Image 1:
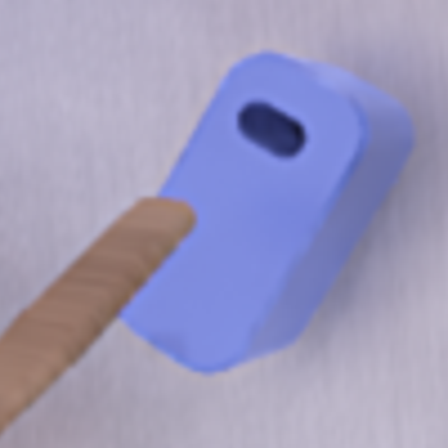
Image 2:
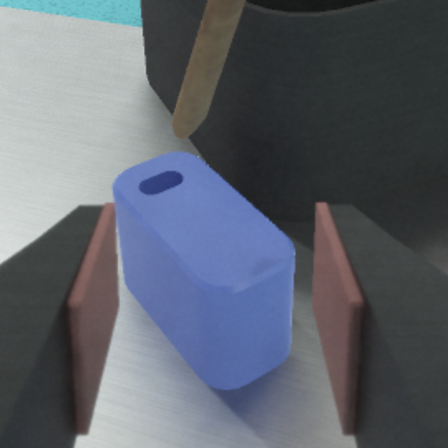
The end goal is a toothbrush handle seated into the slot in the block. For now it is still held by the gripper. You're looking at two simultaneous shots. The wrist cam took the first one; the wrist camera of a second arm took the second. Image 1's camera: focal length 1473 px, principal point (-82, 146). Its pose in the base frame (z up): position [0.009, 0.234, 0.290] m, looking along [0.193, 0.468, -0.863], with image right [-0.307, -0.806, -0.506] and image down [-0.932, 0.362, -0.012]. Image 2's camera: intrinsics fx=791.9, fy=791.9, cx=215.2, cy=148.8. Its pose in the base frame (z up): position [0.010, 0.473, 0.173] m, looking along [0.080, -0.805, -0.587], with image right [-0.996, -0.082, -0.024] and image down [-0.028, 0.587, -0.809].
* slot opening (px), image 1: (271, 129)
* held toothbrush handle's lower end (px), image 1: (171, 207)
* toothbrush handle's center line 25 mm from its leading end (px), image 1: (120, 261)
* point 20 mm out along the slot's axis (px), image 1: (234, 126)
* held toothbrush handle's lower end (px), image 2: (184, 131)
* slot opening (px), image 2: (161, 182)
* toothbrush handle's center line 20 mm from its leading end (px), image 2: (205, 66)
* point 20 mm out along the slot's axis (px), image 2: (156, 122)
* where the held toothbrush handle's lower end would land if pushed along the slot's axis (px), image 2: (189, 213)
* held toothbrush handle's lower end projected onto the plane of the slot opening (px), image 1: (224, 204)
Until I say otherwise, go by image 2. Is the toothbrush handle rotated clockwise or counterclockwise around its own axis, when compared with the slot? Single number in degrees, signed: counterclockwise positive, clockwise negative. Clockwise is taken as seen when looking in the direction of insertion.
+24
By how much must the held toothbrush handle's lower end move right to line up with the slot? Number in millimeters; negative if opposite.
-7.0
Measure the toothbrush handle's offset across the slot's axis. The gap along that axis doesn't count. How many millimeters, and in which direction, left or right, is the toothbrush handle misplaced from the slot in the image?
7.0 mm, right
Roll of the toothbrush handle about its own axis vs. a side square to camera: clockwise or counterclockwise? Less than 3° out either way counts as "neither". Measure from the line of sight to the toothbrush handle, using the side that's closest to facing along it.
clockwise
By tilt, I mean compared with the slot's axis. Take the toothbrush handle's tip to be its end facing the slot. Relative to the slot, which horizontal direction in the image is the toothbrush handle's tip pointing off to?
Left
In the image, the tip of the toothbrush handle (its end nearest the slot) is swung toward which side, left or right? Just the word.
left
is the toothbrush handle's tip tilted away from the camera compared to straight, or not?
yes
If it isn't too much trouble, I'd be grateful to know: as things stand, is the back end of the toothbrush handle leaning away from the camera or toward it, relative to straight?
Toward
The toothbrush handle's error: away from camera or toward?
Toward the camera.
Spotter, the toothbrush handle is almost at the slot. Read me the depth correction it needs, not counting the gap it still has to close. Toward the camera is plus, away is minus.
-14.0 mm
